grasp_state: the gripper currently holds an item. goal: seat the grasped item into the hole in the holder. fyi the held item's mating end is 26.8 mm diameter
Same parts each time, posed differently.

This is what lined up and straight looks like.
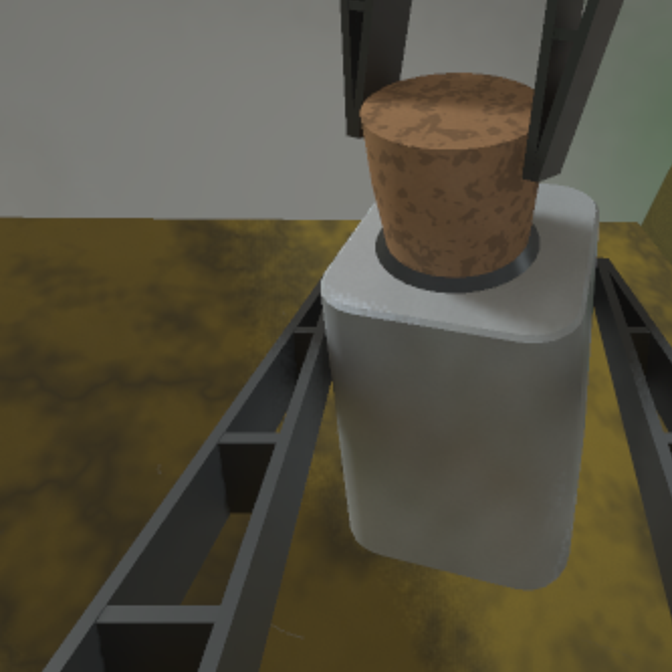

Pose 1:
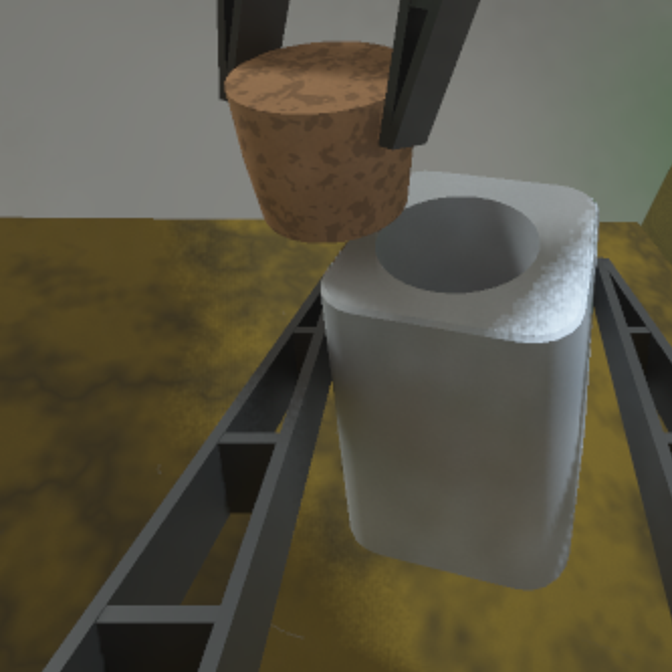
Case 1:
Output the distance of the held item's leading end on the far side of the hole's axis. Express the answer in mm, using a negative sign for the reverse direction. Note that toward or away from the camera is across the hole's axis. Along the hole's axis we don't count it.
4.9
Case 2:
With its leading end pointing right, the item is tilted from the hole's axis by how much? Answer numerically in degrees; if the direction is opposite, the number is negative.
0
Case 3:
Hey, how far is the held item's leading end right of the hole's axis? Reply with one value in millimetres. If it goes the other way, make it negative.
-19.5
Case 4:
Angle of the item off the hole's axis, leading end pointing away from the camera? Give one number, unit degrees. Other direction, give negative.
1
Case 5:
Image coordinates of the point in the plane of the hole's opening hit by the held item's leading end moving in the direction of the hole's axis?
[340, 233]

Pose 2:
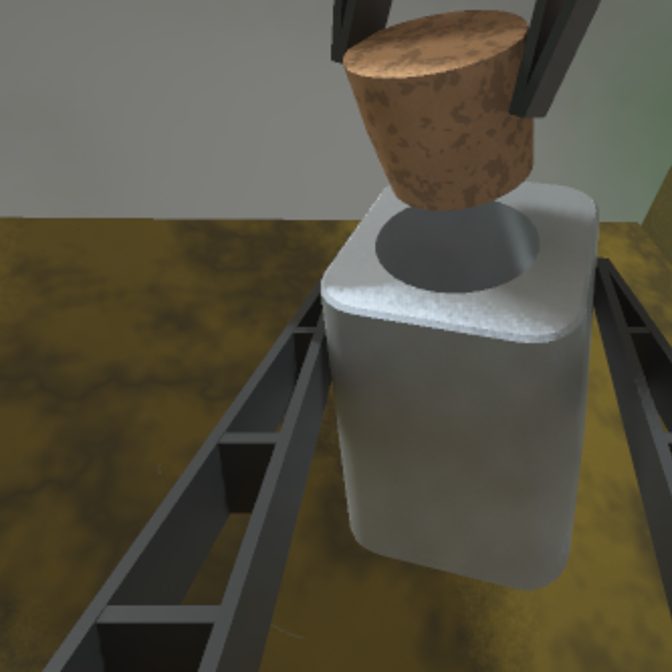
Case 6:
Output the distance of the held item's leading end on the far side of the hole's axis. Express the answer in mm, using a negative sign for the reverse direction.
3.3
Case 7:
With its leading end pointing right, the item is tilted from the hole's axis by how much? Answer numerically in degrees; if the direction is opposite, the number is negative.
9
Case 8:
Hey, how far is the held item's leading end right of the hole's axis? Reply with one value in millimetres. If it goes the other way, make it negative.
1.0
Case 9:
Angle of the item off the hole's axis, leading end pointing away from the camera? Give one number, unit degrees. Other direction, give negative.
0
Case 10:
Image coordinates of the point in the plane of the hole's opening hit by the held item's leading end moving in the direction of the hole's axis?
[463, 228]
